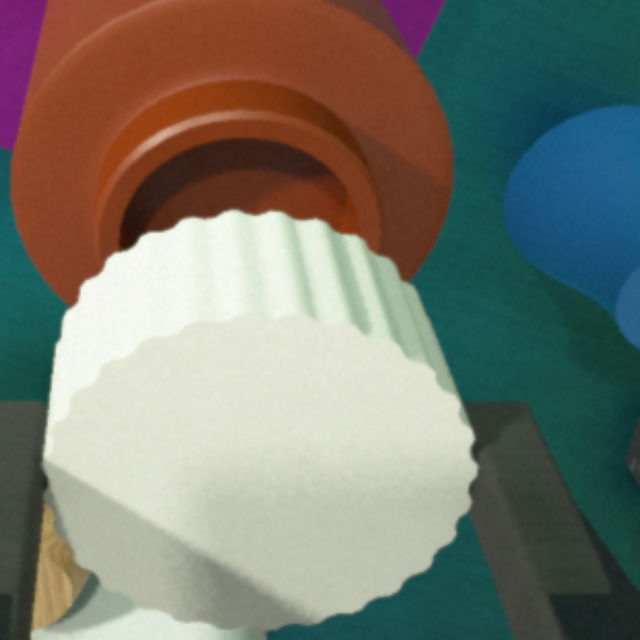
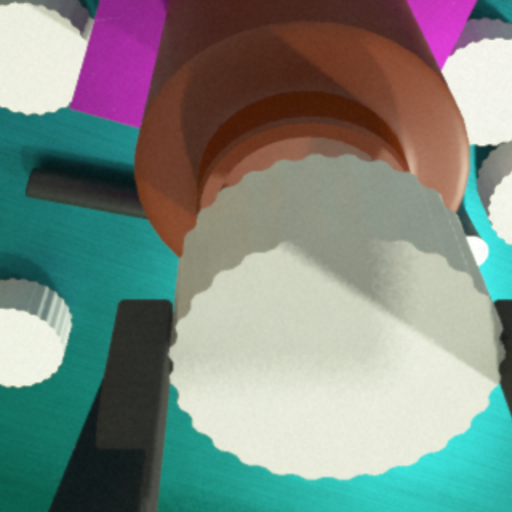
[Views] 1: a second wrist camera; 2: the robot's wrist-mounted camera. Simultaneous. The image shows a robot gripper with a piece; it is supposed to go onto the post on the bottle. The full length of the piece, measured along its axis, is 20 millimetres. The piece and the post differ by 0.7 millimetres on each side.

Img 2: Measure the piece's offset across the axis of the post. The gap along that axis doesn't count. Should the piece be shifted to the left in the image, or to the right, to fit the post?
It should be shifted to the left.
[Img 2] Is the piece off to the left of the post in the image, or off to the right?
It's off to the right.
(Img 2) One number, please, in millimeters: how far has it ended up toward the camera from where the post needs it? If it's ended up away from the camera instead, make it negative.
+4.6 mm
